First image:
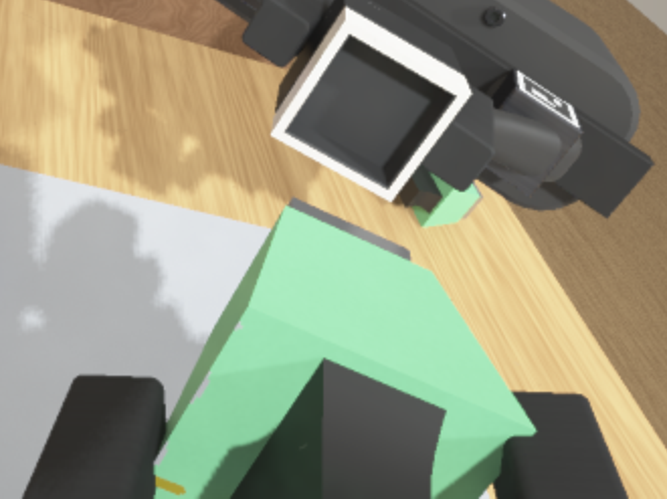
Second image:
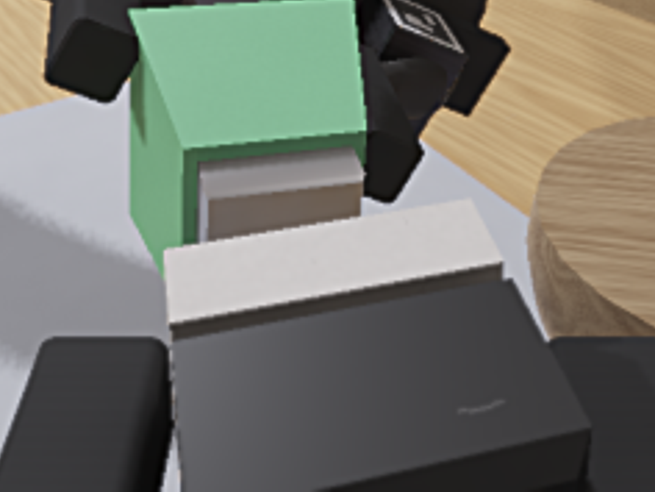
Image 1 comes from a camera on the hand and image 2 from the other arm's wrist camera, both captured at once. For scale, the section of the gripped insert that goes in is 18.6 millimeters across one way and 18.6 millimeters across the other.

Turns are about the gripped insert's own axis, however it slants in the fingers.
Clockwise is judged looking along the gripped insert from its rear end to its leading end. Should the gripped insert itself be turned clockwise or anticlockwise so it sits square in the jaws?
anticlockwise
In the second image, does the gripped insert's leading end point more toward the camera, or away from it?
toward
